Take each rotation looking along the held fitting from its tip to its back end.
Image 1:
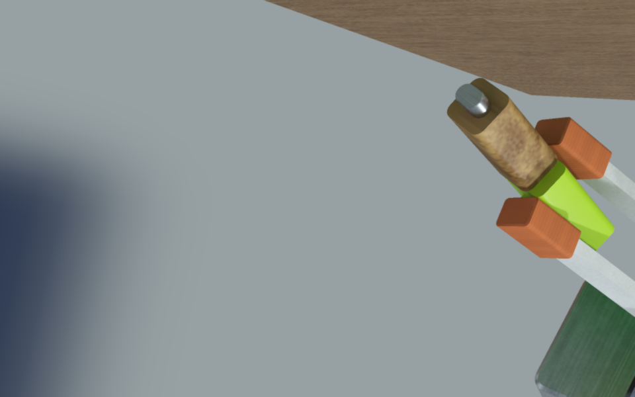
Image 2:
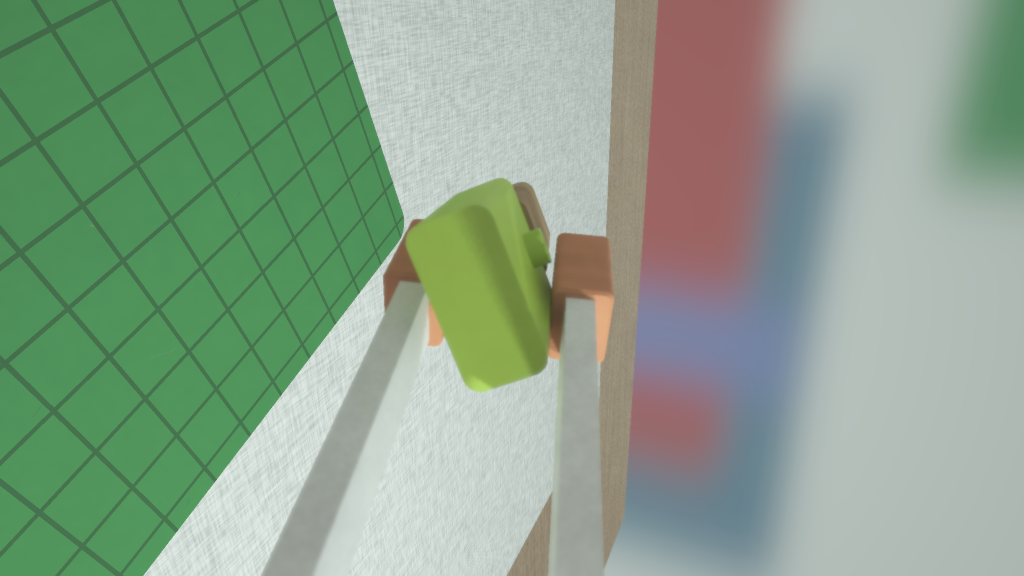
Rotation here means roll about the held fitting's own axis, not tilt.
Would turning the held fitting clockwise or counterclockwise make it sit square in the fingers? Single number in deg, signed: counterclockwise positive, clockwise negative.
26

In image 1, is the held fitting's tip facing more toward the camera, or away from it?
toward
